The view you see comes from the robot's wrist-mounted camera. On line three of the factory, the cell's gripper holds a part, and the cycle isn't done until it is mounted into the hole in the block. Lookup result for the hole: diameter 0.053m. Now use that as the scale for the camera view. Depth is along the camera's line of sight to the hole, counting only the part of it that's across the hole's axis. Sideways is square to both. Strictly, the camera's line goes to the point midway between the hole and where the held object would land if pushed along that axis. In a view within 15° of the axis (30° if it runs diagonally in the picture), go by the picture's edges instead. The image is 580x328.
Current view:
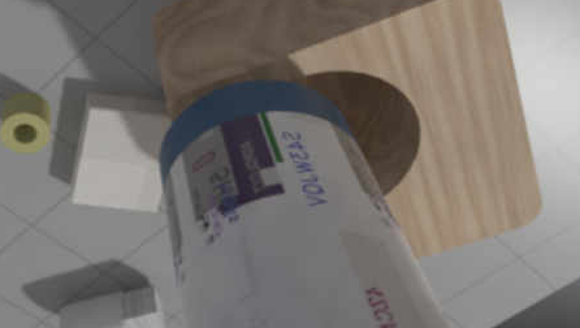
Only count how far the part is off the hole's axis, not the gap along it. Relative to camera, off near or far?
Near
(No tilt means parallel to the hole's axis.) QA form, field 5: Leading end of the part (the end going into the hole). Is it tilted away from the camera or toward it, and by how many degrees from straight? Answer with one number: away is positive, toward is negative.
-2°
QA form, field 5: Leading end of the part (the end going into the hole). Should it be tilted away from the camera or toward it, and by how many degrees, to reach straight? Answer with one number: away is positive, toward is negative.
2°
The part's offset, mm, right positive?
-17.5 mm
